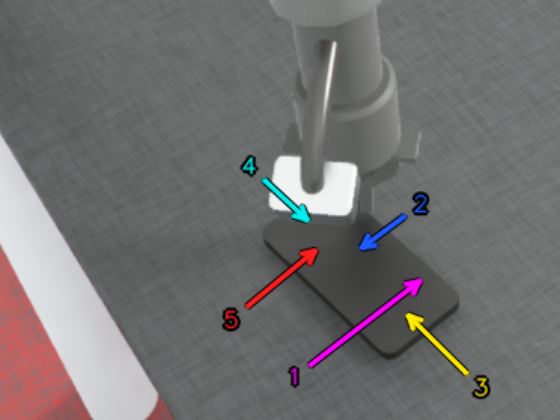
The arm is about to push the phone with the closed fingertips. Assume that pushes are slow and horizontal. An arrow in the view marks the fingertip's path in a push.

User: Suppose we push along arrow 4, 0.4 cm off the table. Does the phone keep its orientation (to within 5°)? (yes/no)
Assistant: yes
